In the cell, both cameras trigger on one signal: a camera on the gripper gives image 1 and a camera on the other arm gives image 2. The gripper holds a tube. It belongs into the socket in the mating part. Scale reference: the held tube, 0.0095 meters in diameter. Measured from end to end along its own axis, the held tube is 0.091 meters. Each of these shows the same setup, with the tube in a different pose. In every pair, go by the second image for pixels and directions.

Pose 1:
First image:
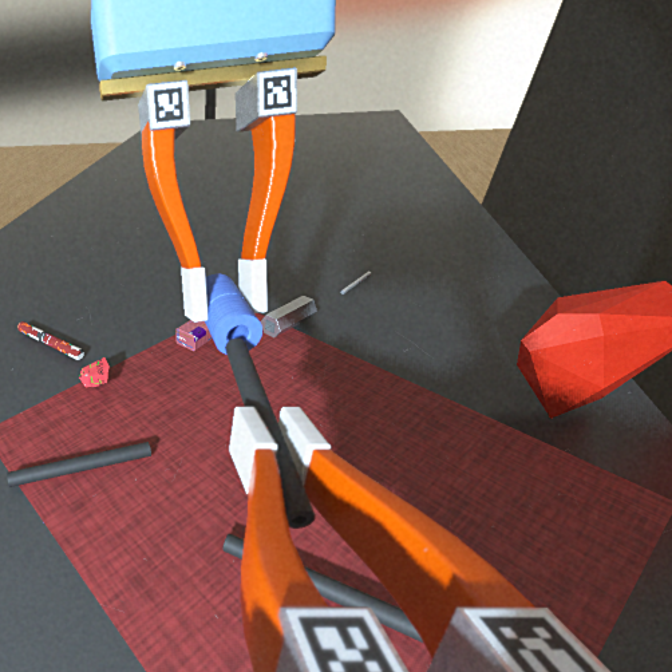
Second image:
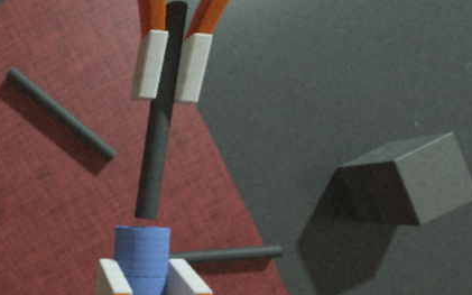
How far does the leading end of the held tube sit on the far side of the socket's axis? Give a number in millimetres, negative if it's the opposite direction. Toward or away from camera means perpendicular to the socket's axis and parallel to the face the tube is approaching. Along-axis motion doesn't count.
4

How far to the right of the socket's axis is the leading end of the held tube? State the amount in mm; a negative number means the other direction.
1
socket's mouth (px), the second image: [141, 227]

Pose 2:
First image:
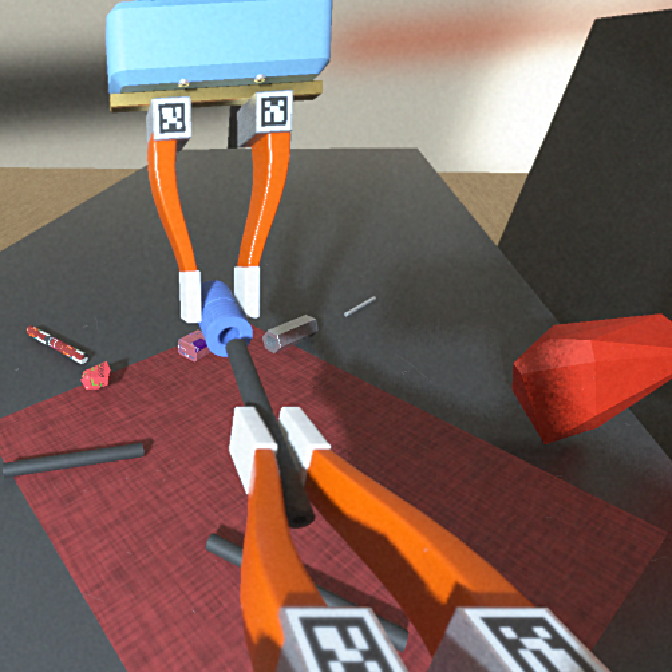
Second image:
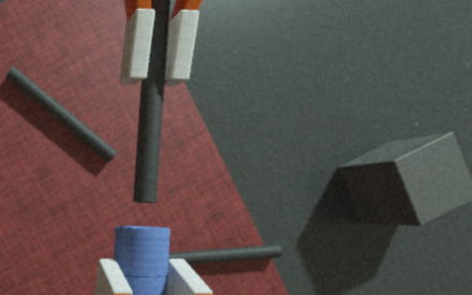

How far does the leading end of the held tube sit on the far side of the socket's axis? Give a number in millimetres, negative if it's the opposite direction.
-1

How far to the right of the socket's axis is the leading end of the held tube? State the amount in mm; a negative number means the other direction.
1

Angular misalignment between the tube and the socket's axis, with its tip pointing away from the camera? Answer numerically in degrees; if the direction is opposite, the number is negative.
-3
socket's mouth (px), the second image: [141, 227]

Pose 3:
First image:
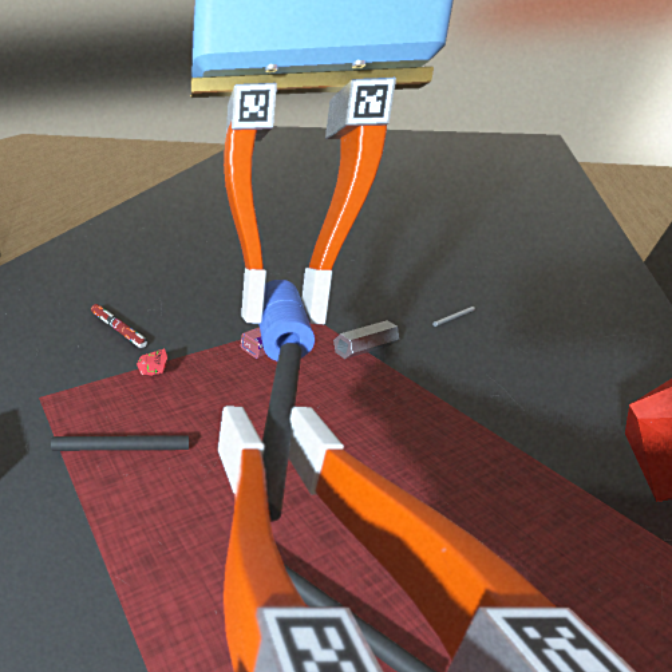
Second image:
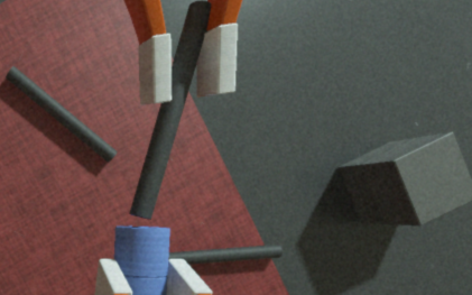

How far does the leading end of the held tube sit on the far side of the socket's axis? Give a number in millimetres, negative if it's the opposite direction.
1

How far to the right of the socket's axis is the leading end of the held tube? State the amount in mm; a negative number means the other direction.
-1
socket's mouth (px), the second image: [141, 227]

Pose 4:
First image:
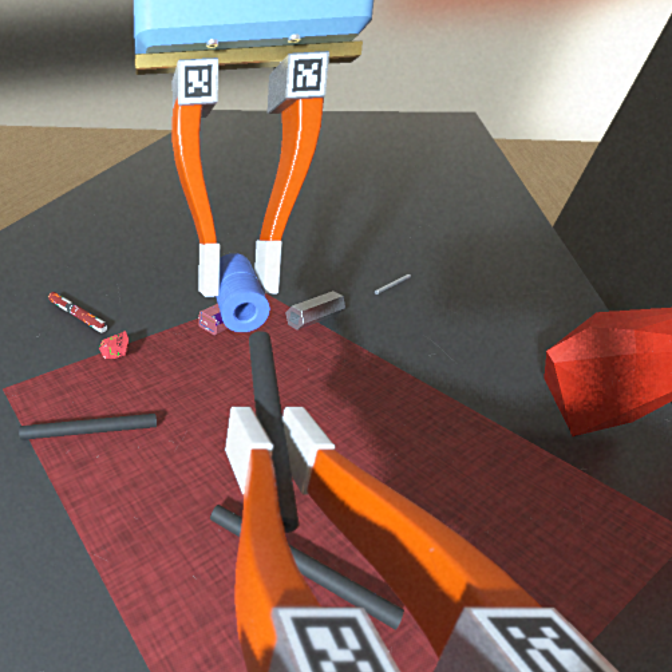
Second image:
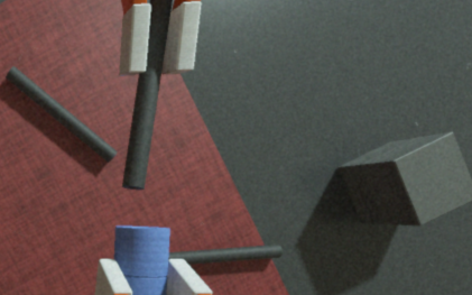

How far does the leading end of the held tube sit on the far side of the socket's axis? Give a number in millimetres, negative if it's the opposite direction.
2

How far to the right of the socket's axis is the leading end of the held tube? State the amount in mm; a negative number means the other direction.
-4

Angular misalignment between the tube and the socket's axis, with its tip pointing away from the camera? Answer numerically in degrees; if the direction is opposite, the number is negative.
-6
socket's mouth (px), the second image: [141, 227]
